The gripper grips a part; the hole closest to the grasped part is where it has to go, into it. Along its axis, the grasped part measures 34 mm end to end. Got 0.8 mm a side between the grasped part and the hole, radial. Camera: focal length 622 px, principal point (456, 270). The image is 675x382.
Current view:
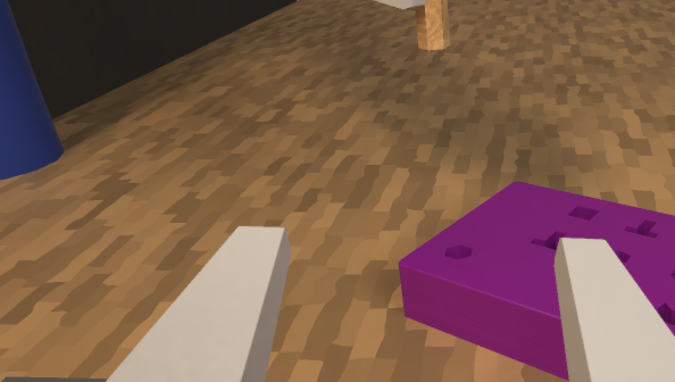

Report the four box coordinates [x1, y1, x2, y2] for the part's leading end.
[421, 45, 447, 51]
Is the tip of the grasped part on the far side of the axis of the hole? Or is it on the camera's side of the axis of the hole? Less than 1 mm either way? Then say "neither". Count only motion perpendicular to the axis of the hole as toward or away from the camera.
Camera's side
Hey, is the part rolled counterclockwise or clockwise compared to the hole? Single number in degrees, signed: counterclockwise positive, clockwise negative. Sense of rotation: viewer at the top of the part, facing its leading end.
-16
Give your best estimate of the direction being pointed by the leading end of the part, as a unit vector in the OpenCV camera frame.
[0.06, 0.85, 0.52]
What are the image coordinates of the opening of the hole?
(458, 252)
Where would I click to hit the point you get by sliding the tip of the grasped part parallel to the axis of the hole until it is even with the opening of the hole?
(449, 254)
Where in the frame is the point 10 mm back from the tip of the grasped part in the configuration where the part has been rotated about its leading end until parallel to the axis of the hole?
(432, 18)
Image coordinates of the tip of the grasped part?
(434, 48)
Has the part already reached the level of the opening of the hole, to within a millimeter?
No
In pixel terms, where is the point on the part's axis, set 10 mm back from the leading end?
(432, 18)
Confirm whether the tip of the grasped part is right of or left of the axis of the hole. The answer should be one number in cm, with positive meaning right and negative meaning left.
-0.42
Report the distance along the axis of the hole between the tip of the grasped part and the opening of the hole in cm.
8.47 cm
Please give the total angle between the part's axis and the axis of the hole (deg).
0
